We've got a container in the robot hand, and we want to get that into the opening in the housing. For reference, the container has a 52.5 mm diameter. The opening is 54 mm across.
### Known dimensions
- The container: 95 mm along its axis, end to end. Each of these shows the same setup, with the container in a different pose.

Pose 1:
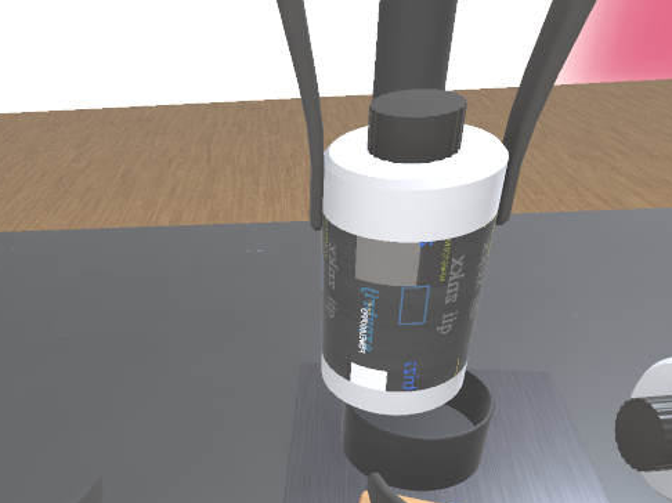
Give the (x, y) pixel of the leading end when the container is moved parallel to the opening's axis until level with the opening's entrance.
[388, 393]

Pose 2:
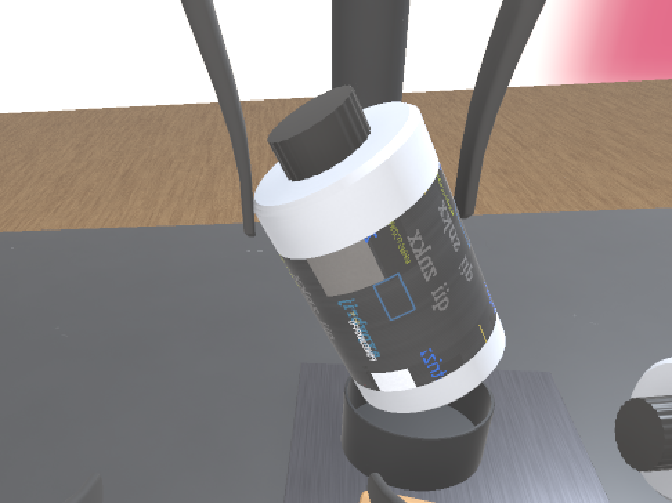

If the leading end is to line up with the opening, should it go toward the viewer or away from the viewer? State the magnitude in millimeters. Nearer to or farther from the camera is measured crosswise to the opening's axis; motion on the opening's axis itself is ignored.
Away, 9 mm

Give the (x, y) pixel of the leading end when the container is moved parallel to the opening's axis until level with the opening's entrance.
[422, 407]

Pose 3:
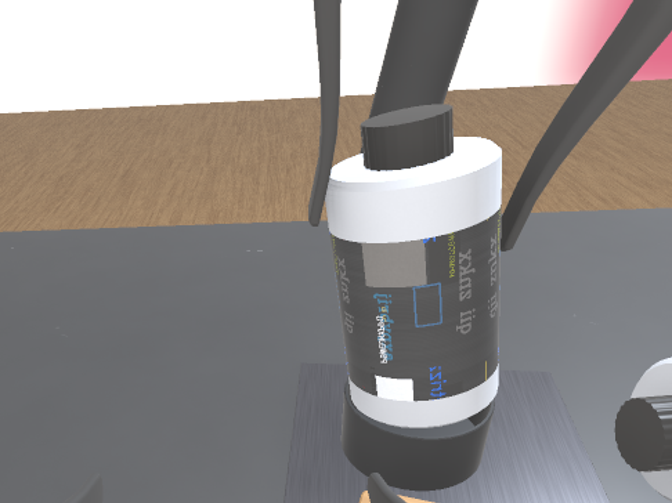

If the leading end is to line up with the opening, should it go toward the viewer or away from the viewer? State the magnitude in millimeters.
Away, 7 mm

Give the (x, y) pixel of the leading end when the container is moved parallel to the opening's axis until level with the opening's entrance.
[419, 403]

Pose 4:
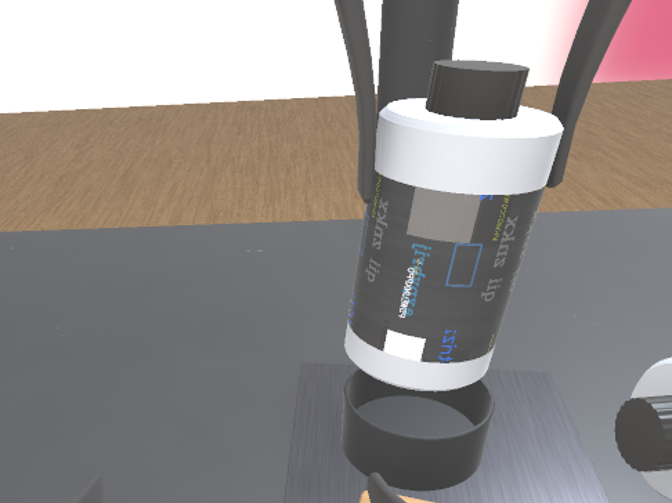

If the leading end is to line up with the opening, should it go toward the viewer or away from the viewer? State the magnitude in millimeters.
0 mm

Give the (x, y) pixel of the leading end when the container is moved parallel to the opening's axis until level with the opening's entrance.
[408, 391]

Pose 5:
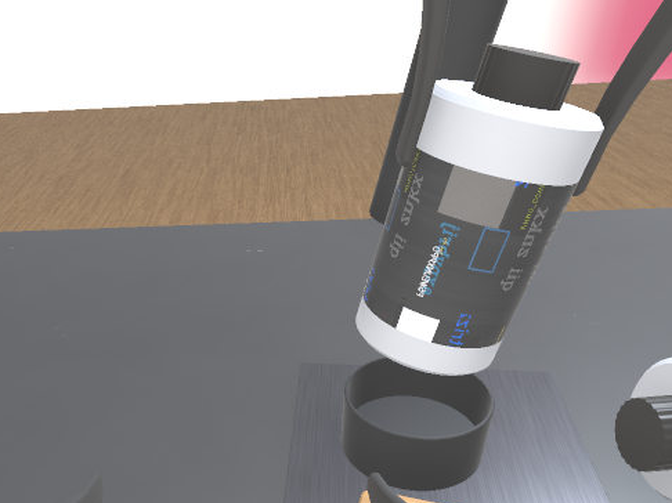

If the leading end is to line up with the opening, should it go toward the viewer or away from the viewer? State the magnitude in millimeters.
Toward, 7 mm

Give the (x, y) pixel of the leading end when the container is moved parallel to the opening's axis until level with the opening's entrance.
[415, 382]

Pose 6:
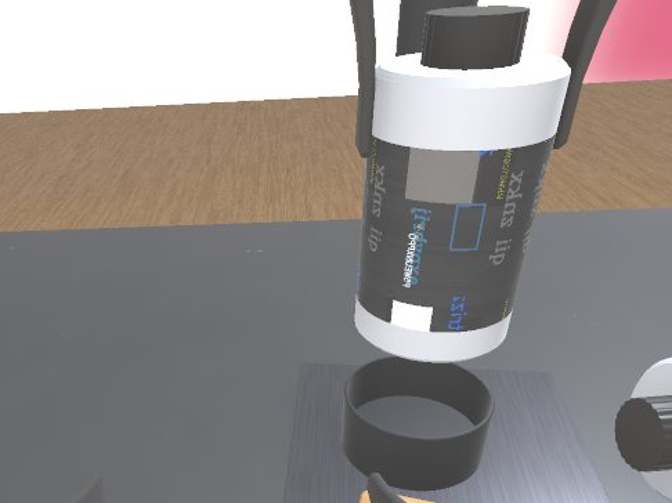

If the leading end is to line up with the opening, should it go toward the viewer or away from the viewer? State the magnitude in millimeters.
0 mm

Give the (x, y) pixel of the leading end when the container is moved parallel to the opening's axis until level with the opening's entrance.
[417, 392]

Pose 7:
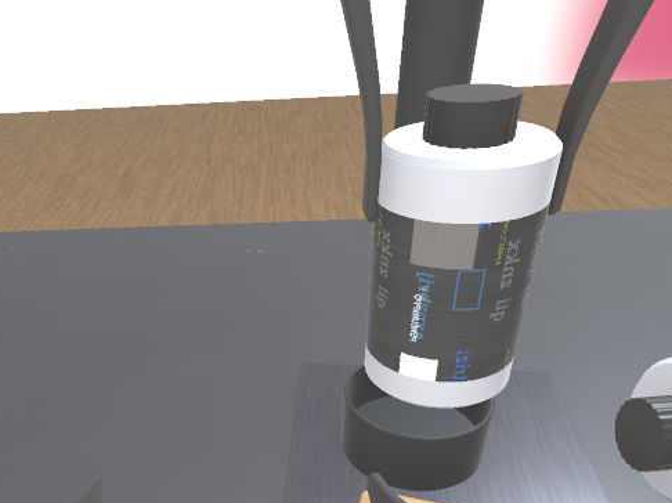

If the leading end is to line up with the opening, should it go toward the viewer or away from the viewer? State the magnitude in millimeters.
Toward, 3 mm

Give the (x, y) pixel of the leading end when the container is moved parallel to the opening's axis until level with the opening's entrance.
[430, 390]

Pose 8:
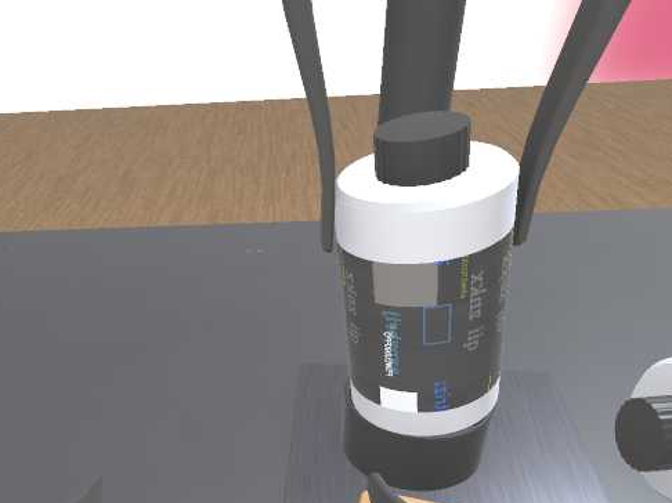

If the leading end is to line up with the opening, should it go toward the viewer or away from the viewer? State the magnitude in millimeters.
Away, 7 mm

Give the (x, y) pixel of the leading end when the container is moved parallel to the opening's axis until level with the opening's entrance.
[420, 403]
